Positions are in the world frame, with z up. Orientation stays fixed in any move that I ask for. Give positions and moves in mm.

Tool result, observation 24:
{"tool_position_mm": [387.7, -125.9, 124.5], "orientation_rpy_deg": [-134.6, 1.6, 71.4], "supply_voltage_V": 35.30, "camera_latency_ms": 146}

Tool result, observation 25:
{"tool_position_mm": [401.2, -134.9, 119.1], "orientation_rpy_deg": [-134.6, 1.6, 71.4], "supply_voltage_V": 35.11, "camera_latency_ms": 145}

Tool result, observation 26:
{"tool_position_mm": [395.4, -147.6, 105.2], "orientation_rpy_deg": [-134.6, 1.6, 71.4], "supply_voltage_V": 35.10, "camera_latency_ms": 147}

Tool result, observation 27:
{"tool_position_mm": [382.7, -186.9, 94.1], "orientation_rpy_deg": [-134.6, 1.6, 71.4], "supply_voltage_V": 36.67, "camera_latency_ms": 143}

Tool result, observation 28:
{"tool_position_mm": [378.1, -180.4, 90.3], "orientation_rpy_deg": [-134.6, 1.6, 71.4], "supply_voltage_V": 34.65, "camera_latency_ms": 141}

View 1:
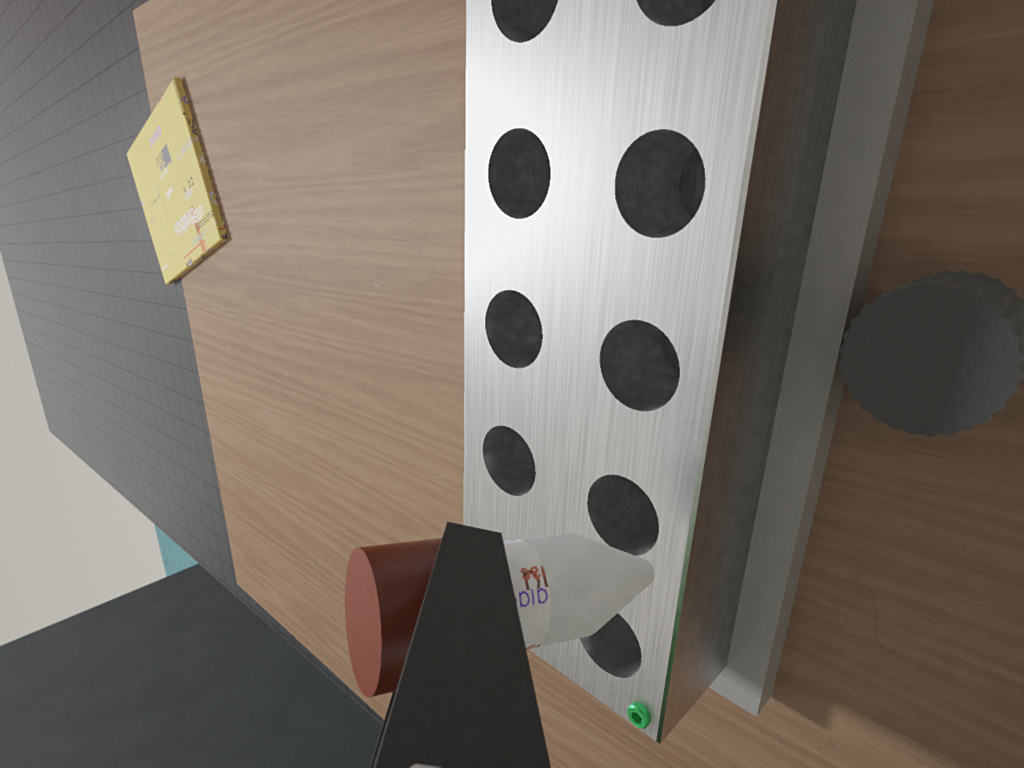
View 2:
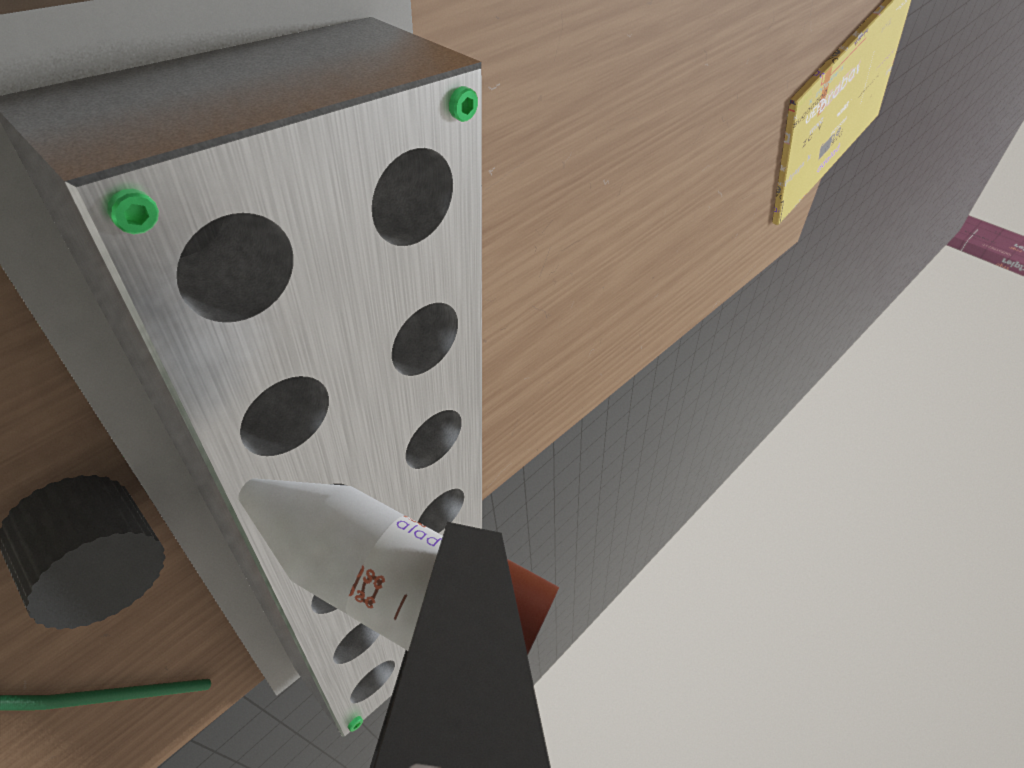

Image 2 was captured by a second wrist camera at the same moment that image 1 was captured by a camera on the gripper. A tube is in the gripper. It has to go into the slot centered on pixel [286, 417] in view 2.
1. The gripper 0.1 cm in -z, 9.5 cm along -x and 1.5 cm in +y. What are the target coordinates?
[283.1, -165.4, 89.3]
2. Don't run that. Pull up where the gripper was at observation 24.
[387.7, -125.9, 124.5]
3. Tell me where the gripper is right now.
[378.1, -180.4, 90.3]
